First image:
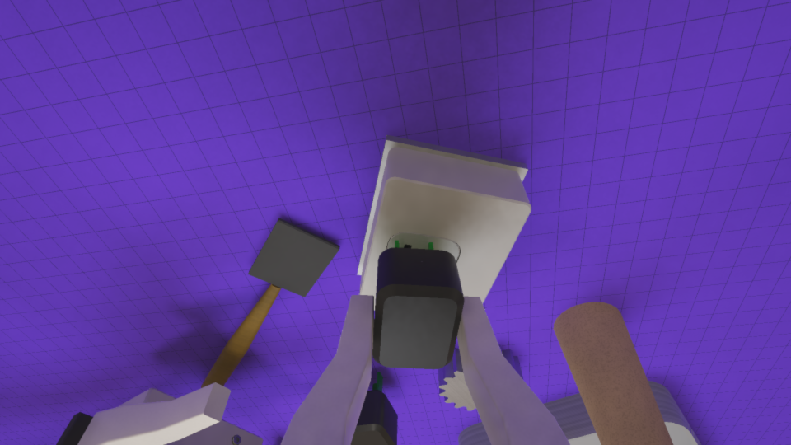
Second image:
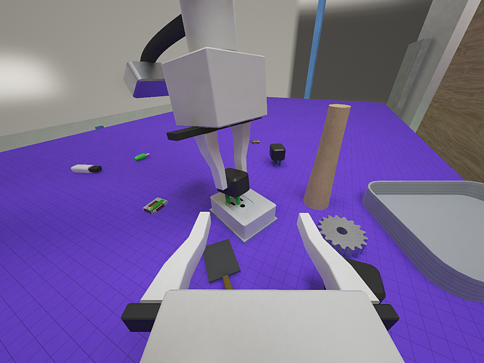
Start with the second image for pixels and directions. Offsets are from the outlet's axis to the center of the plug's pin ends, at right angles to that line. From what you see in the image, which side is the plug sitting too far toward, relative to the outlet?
The left
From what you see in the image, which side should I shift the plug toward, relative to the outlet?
The right
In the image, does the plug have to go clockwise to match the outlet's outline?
Yes.
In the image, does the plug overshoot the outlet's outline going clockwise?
No.
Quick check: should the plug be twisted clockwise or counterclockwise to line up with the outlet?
clockwise
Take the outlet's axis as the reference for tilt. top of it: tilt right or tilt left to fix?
right
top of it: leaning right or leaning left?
left
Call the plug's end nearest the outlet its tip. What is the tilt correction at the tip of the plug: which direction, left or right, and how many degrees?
Left, 4°
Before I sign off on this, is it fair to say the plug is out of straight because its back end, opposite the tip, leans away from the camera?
Yes
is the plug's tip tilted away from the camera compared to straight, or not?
no
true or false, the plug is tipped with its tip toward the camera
true
